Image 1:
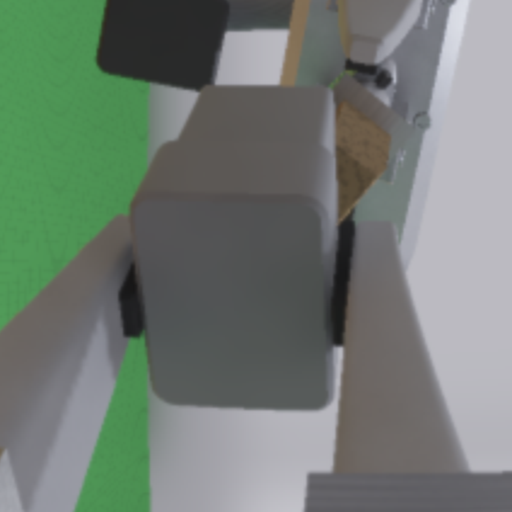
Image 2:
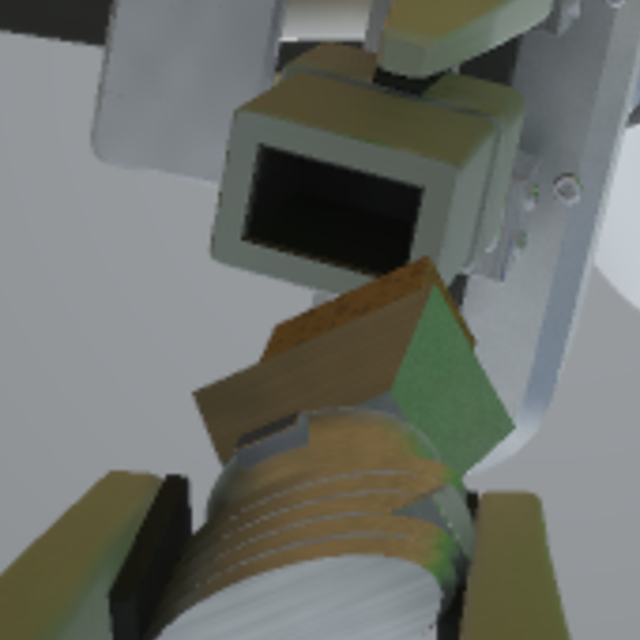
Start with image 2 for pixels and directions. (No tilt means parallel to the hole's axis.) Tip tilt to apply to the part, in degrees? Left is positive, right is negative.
-7°
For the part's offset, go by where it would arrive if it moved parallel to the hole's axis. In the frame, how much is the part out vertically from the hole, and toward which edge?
8.4 mm, toward the bottom edge
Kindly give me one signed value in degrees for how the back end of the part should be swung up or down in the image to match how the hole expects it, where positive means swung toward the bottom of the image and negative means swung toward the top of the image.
-4°
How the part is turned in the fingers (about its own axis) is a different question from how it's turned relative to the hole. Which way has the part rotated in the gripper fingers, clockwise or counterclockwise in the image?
Counterclockwise
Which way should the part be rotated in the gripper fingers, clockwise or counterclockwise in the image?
Clockwise
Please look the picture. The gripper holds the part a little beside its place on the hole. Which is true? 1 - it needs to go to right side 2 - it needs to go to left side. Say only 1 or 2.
2
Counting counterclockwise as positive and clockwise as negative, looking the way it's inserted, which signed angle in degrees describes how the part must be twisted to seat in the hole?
-39°
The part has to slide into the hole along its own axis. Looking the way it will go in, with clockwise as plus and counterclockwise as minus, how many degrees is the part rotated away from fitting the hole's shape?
-39°
